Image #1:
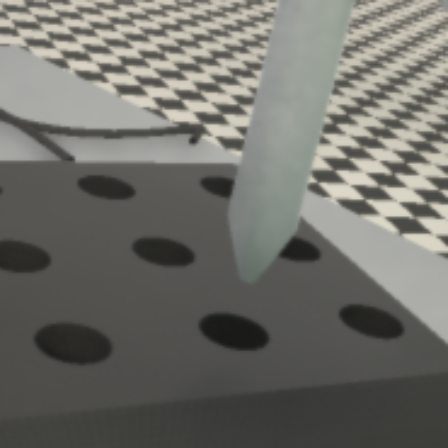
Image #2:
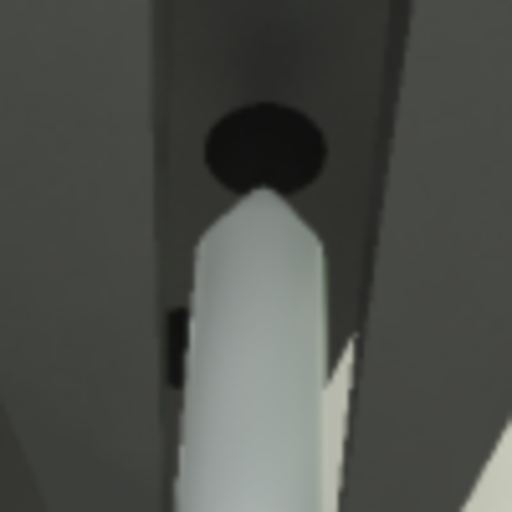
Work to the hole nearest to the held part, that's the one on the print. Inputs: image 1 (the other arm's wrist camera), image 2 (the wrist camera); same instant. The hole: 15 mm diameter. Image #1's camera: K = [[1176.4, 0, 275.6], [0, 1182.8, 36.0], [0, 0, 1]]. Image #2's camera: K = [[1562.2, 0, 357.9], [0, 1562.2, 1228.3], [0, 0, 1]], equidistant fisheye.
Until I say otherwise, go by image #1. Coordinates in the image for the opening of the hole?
[234, 331]
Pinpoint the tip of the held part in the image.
[247, 278]
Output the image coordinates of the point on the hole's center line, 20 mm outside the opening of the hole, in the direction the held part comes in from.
[255, 242]
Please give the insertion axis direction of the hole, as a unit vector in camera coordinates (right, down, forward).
[-0.22, 0.95, 0.23]
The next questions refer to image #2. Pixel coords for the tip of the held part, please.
[262, 200]
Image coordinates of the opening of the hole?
[265, 152]
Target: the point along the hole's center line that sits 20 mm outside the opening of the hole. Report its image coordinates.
[260, 239]
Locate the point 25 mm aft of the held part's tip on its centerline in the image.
[257, 323]
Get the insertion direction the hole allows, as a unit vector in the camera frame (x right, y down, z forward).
[-0.01, -0.95, 0.32]
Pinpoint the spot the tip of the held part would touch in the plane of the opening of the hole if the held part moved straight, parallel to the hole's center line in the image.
[265, 150]
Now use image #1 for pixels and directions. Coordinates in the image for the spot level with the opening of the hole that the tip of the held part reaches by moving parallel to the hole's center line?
[235, 331]
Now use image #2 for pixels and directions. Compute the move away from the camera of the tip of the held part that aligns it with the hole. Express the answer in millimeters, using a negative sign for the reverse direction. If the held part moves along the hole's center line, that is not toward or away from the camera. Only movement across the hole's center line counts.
+0.3
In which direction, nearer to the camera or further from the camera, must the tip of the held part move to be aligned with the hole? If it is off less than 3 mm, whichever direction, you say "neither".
neither
